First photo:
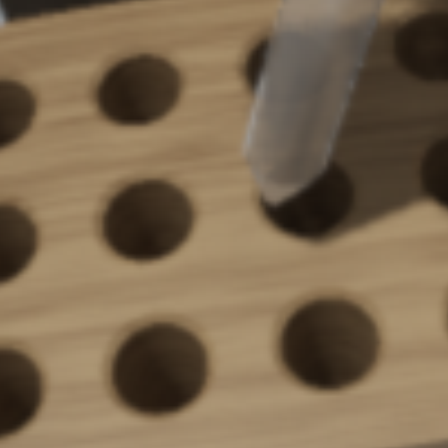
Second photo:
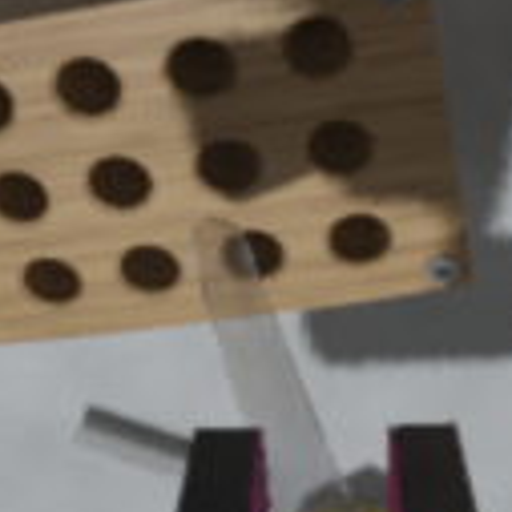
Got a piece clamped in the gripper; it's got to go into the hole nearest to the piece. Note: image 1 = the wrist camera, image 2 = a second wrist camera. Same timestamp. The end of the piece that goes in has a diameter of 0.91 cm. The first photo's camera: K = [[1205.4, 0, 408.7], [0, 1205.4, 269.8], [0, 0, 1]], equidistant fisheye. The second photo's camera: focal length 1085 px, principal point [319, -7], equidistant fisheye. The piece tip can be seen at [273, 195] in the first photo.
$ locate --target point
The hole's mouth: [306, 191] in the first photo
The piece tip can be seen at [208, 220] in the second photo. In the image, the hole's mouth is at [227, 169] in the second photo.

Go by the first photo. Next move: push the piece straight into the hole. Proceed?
No. Swing the piece's back end 16° to the left and 3° nearer to the camera, pivoting on its tip. Move the piece 3.9 mm to the right and 4.5 mm further from the camera. Then push it straight in.
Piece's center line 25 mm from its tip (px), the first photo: [316, 49]
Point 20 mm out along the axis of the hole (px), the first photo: [292, 97]
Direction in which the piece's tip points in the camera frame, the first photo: [-0.26, 0.52, 0.82]
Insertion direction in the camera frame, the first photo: [0.00, 0.45, 0.89]
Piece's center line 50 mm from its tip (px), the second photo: [272, 401]
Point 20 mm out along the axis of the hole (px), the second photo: [218, 238]
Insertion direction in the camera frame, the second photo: [0.00, -0.41, 0.91]
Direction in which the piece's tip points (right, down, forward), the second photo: [-0.26, -0.29, 0.92]
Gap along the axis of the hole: 8.0 mm
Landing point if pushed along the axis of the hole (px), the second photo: [212, 194]
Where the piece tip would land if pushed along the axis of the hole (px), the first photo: [279, 228]
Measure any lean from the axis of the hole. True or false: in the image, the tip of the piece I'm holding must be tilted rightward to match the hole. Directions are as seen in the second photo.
True
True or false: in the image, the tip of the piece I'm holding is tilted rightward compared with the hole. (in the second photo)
False
